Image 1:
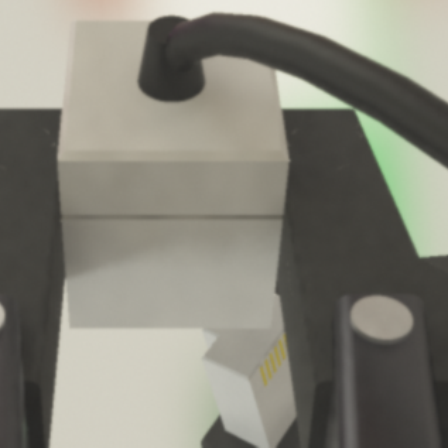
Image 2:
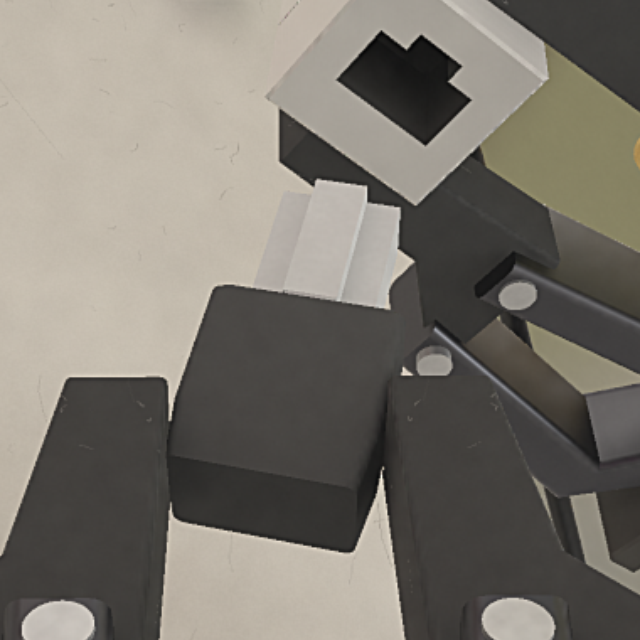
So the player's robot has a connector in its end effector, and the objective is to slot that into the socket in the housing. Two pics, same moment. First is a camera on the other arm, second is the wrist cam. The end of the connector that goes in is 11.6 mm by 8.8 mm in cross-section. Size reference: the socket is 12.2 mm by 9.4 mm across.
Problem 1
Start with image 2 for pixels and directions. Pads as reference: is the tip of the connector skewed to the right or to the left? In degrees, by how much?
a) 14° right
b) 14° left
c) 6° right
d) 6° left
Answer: a
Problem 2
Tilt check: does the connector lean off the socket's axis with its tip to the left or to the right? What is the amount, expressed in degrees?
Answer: right, 8°
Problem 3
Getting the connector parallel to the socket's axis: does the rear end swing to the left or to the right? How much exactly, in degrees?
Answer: right, 8°
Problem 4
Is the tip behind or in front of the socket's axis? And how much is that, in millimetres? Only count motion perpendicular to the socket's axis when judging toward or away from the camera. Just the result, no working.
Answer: behind, 8 mm
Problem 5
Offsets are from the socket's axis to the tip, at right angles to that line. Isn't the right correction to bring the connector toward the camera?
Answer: Yes
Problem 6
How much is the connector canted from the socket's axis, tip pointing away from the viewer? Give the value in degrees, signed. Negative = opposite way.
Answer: -11
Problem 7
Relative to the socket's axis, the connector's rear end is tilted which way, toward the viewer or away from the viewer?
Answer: away
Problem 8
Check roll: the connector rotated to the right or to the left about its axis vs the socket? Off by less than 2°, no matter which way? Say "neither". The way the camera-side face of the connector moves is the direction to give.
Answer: left
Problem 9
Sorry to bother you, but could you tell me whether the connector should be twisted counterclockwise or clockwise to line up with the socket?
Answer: Clockwise
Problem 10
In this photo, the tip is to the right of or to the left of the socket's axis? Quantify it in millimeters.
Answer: left, 5 mm
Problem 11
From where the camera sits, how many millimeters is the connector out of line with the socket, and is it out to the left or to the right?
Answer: 5 mm, to the left
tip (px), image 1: x=252, y=330
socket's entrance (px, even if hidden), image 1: x=168, y=254
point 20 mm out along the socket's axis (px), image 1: x=166, y=368
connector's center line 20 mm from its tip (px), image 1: x=280, y=428
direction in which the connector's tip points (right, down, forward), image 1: [-0.24, -0.75, -0.62]
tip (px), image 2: x=341, y=221
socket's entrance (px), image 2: x=404, y=89
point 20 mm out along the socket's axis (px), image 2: x=400, y=199
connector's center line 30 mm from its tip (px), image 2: x=272, y=465
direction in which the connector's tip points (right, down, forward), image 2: [0.23, -0.77, 0.59]
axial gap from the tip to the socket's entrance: 12 mm
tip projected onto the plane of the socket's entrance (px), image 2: x=347, y=155
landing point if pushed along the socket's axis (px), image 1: x=258, y=257
